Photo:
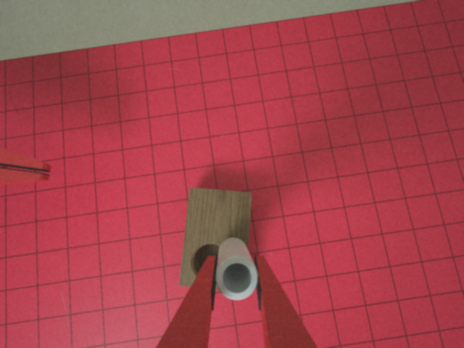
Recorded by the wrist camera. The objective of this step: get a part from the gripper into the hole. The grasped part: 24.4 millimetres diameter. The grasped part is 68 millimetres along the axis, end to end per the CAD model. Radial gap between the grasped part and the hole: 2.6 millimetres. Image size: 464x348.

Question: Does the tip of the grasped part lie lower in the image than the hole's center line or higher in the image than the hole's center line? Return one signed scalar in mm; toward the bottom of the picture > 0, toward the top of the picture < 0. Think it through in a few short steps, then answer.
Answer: Leading end at (233, 252), hole at (210, 261)
Gap along the axis ≈ 0.9 mm
Pushed straight in, it lands at (233, 251)
Its miss has a component of 10.1 px toward the top of the picture
Scale that way ≈ 1.2 px/mm
Offset = 10.1 / 1.2 = 8.4 mm
Answer: -8.4
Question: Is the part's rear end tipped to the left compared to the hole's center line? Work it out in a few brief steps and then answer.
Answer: Leading end at (233, 252)
50 mm back along its center line: (235, 268)
If it were straight, that would be at (232, 264)
The difference has a component of 3.3 px to the right
At about 1.54 px/mm, that's 3.3 / 1.54 = 2.1 mm
Its rear end leans asin(2.1 / 50) = 2° that way, so its leading end points to the left
Answer: No
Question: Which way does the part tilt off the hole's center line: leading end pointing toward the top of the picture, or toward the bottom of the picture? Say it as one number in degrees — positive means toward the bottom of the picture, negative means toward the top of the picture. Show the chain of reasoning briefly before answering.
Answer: Leading end at (233, 252)
50 mm back along its center line: (235, 268)
If it were straight, that would be at (232, 264)
The difference has a component of 3.9 px toward the bottom of the picture
At about 1.61 px/mm, that's 3.9 / 1.61 = 2.4 mm
Its rear end leans asin(2.4 / 50) = 3° that way, so its leading end points toward the top of the picture
Answer: -3
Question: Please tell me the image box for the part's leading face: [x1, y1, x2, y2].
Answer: [219, 237, 247, 266]
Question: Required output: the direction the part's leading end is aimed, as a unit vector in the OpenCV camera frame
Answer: [-0.03, 0.10, 0.99]
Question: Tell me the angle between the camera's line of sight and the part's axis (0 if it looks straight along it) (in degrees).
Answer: 12 degrees
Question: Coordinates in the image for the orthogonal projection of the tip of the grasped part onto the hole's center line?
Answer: (209, 262)
